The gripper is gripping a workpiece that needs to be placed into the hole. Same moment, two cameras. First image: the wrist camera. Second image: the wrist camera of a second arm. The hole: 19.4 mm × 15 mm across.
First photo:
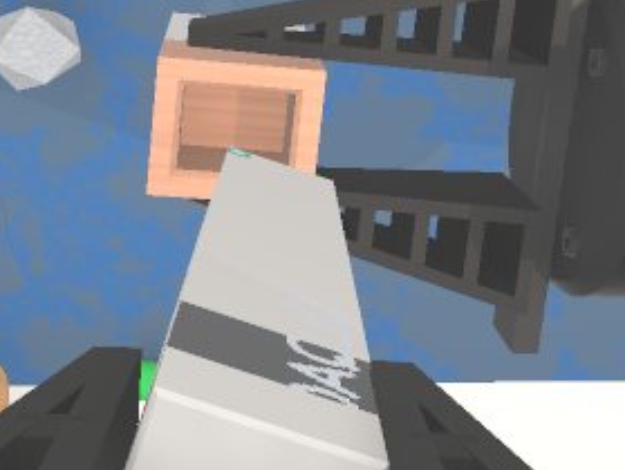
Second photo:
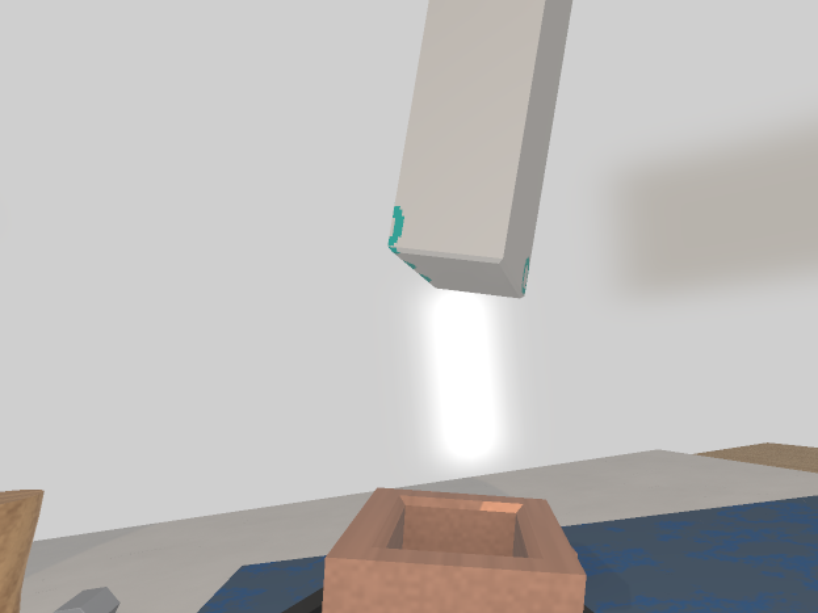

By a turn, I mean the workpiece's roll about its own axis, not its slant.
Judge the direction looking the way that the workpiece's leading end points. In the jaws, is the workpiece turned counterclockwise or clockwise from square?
Clockwise
